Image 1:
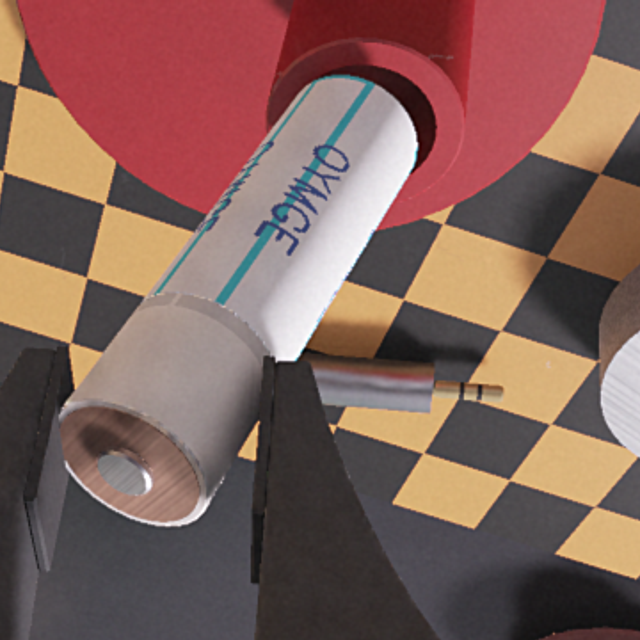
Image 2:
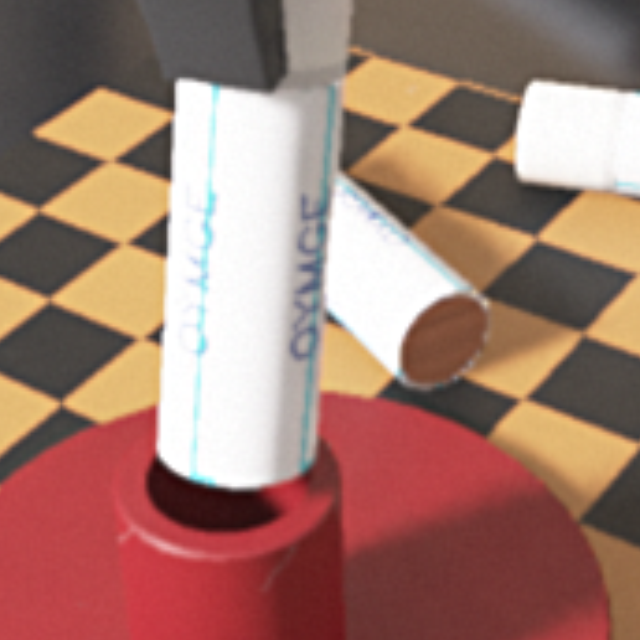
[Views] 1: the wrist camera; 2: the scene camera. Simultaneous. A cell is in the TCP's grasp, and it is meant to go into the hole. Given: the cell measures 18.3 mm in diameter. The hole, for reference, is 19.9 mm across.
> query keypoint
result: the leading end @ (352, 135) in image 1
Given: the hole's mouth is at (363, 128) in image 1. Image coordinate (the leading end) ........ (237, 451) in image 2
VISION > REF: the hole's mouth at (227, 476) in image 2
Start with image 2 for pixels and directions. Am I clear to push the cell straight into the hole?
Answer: Not yet. Tilt the cell's rear end 7 degrees to the left and 13 degrees toward the viewer, pivoting on its leading end. Shift the cell 1.4 mm to the left and 0.7 mm toward the viewer. Then guide it straight in.
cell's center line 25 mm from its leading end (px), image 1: (279, 243)
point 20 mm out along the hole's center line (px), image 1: (347, 220)
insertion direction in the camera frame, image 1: [0.19, -0.74, 0.65]
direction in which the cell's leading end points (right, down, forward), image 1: [0.43, -0.67, 0.60]
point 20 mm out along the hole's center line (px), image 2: (218, 343)
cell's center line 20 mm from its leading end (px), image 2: (247, 295)
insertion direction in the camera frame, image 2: [0.04, 0.83, 0.55]
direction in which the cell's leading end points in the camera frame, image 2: [-0.07, 0.94, 0.34]
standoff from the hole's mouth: 3.2 mm
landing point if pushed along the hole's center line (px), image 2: (238, 472)
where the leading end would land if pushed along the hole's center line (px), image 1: (355, 121)
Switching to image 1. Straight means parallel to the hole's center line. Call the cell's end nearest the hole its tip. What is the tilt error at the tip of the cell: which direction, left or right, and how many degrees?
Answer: Right, 15°
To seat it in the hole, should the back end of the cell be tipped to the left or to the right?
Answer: right
